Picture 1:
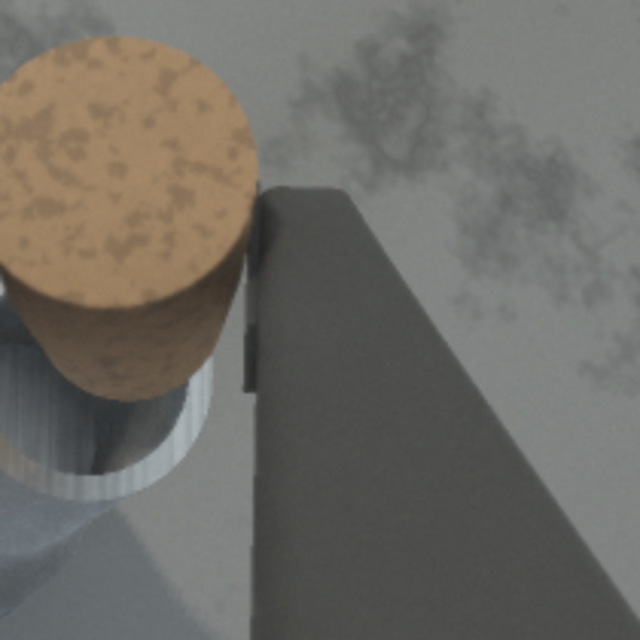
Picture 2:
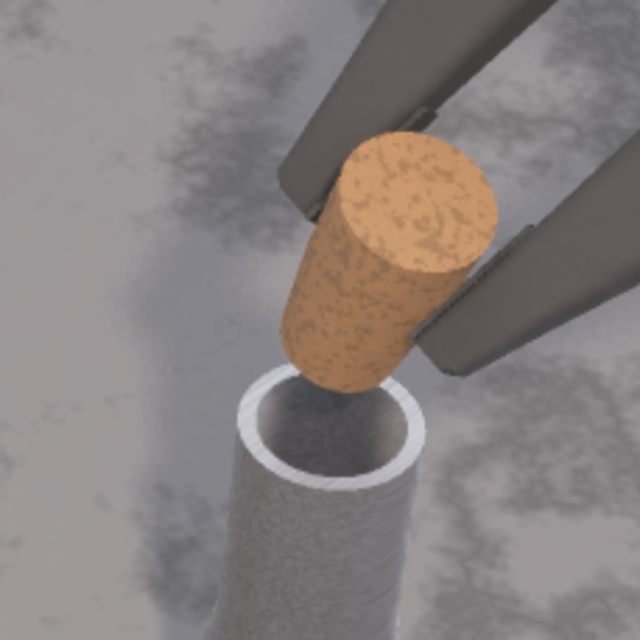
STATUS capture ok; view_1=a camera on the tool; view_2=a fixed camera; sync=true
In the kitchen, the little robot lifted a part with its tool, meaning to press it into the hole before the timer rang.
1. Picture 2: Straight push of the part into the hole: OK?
Not yet. Swing the part's back end 13.0 degrees to the left and 13.4 degrees further from the camera, pivoting on its tip. Shift the part 1 mm further from the camera. Then push it straight in.
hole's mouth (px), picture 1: (84, 366)
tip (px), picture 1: (130, 309)
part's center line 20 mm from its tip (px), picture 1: (120, 232)
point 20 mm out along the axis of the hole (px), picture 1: (145, 313)
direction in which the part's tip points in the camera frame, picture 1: [-0.03, 0.38, 0.92]
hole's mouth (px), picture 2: (331, 423)
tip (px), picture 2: (339, 339)
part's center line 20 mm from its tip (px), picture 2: (385, 259)
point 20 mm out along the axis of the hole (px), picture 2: (345, 315)
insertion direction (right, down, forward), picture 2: [-0.01, 0.69, 0.72]
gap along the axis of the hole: 17 mm
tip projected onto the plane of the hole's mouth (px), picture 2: (327, 429)
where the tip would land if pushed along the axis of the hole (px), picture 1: (80, 353)
